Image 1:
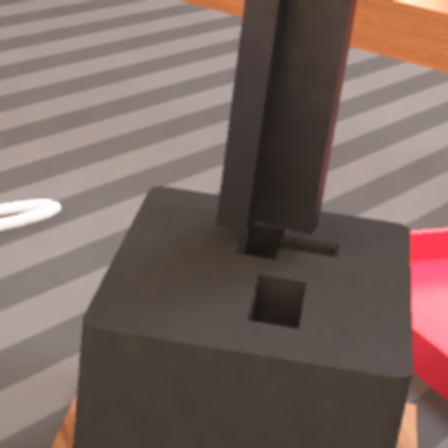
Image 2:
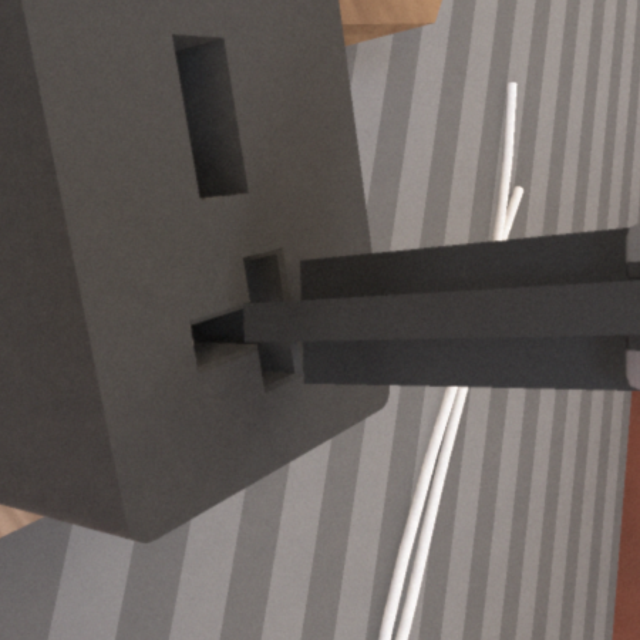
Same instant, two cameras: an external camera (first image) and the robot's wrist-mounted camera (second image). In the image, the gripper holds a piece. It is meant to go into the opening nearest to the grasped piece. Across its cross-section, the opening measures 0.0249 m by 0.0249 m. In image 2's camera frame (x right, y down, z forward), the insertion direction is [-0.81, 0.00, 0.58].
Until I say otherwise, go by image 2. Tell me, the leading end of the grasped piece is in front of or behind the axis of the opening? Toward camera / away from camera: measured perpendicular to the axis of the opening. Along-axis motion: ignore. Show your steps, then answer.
Image 2: tip at (289, 322), opening at (246, 329)
Image 1: tip at (272, 219), opening at (289, 243)
Let g be the gap along the axis, d the offset away from image 2's camera, and s the offset downward in image 2
s ≈ -1.5 mm
In image 2 it looks 8.1 mm out along the axis: 0.71 g + 0.71 d = 8.1
In image 1 it looks -5.7 mm across the axis (right is positive): -0.96 d + 0.27 s = -5.7
Solving: g = 5.9 mm, d = 5.5 mm
So: Behind
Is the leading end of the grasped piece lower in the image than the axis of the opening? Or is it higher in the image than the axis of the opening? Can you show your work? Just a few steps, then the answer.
Tip at (289, 322), opening at (246, 329)
Gap along the axis ≈ 5.9 mm
Pushed straight in, it lands at (267, 321)
Its miss has a component of 7.8 px toward the top of the picture
Scale that way ≈ 5.18 px/mm
Offset = 7.8 / 5.18 = 1.5 mm
So: Higher
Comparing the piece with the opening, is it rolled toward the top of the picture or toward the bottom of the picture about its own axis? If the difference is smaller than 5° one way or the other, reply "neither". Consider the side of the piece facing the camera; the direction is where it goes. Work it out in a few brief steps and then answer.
Across its tip, its midline runs from (287, 259) to (291, 385)
Matched to the opening, that would run from (278, 260) to (300, 382)
So it's rolled about 13° toward the top of the picture
So: Up
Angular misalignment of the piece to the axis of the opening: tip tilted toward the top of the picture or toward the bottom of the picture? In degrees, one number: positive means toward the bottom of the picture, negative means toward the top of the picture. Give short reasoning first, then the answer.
Tip at (289, 322)
50 mm back along its center line: (529, 312)
If it were straight, that would be at (531, 325)
The difference has a component of 13.0 px toward the top of the picture
At about 6.47 px/mm, that's 13.0 / 6.47 = 2.0 mm
Its rear end leans asin(2.0 / 50) = 2° that way, so its tip points toward the bottom of the picture
So: +2
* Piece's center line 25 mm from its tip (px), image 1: (285, 131)
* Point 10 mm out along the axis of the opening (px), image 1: (295, 208)
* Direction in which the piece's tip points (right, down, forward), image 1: [-0.11, 0.84, 0.53]
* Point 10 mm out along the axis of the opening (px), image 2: (286, 330)
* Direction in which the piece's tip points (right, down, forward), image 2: [-0.81, 0.04, 0.59]
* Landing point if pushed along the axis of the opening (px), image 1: (269, 240)
